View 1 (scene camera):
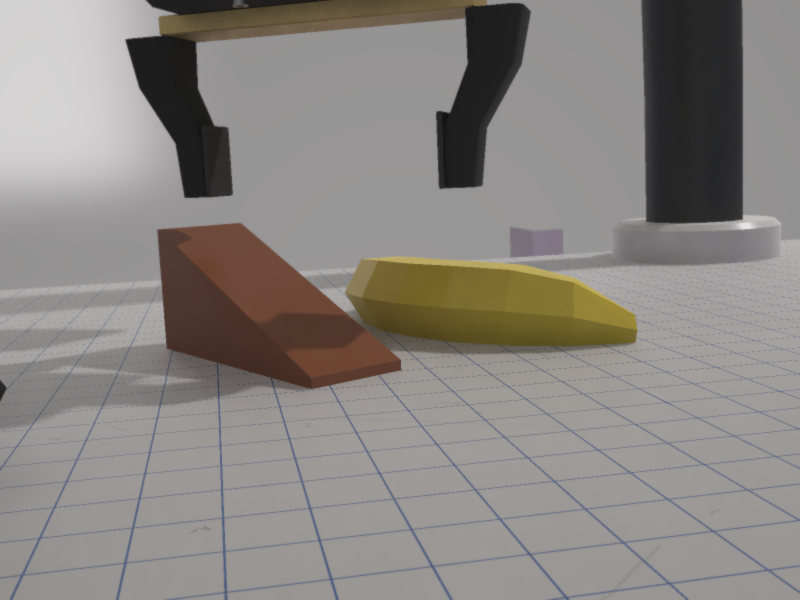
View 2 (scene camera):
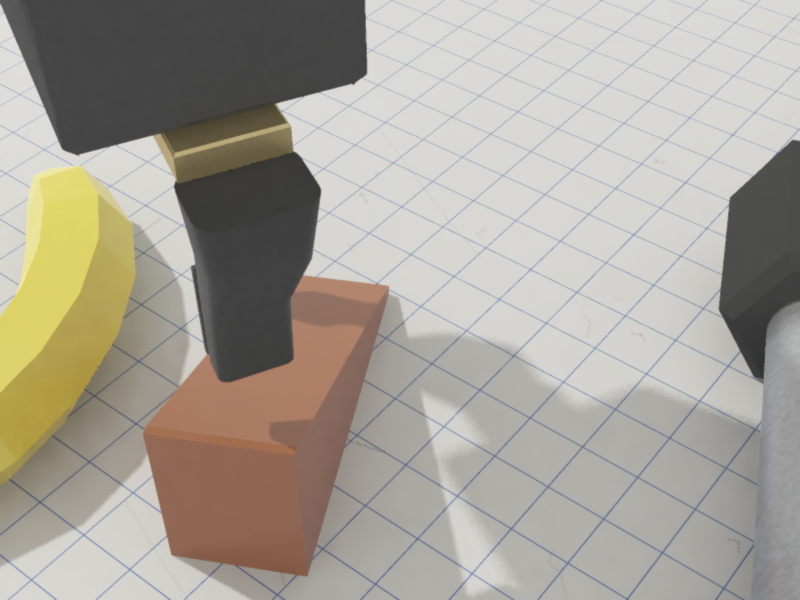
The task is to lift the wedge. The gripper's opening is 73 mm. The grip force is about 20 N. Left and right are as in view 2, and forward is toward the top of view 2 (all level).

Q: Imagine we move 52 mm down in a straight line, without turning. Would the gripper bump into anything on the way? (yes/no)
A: yes
